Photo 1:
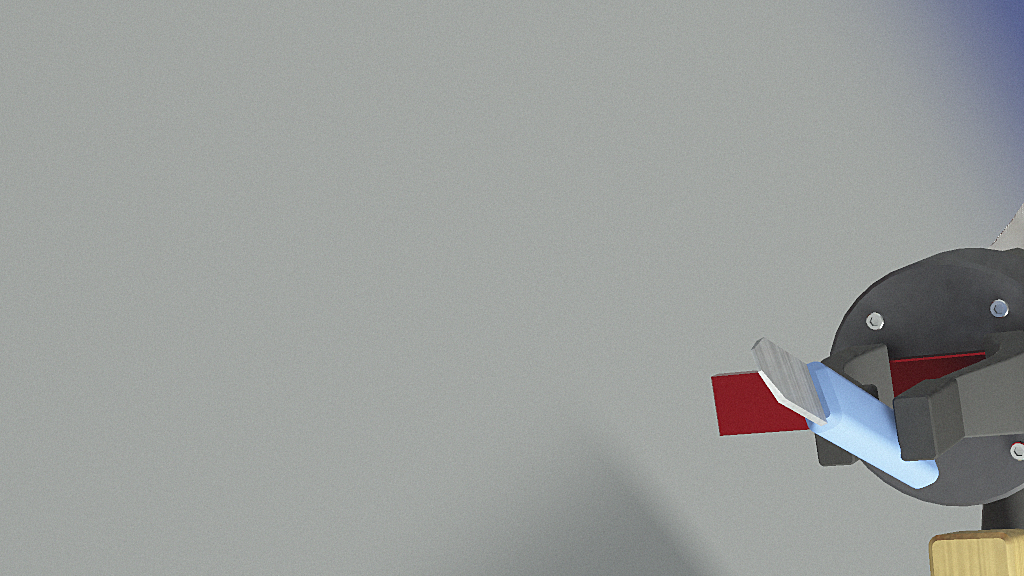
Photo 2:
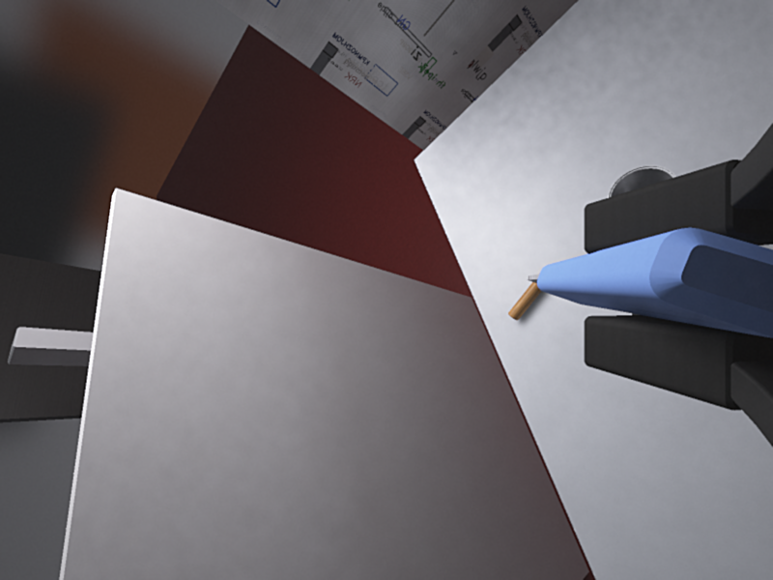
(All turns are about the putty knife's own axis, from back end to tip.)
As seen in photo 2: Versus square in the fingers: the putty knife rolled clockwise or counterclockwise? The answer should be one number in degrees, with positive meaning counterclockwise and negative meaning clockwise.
-20

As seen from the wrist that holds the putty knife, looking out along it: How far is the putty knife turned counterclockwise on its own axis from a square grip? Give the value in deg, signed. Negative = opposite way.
-20
